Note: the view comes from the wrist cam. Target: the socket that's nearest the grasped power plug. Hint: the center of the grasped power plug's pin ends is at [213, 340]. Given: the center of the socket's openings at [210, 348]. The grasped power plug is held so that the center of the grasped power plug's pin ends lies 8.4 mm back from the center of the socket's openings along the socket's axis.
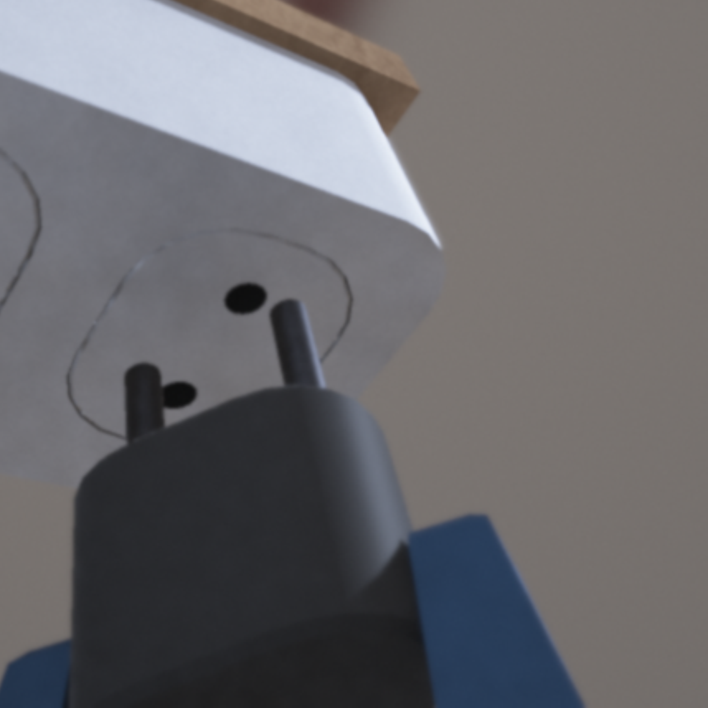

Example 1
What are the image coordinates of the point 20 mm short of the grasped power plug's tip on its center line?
[236, 499]
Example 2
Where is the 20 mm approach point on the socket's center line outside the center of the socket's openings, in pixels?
[232, 484]
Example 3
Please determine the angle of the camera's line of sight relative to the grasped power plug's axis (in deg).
50
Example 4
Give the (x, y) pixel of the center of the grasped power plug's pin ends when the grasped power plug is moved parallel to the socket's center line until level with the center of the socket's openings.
[205, 289]
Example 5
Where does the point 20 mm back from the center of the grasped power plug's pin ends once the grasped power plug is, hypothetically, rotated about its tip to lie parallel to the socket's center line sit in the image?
[239, 495]
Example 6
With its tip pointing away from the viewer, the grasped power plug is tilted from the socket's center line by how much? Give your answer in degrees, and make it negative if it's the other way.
-2
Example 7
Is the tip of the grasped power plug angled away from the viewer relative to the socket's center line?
no
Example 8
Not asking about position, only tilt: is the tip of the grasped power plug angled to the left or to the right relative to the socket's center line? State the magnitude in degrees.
1° right
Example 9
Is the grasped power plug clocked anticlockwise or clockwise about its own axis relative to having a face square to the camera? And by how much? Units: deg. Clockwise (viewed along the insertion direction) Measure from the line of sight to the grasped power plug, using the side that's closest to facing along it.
21° anticlockwise
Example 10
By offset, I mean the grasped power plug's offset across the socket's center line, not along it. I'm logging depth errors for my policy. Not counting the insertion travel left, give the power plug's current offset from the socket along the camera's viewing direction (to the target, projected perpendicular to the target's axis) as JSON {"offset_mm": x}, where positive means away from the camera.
{"offset_mm": -10.6}
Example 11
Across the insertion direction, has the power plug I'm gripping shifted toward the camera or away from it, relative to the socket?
It has shifted toward the camera.
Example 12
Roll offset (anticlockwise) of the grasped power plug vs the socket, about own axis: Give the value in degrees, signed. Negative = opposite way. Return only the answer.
-35
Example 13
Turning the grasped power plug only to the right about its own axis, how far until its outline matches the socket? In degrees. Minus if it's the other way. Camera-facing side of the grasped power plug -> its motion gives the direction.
-35
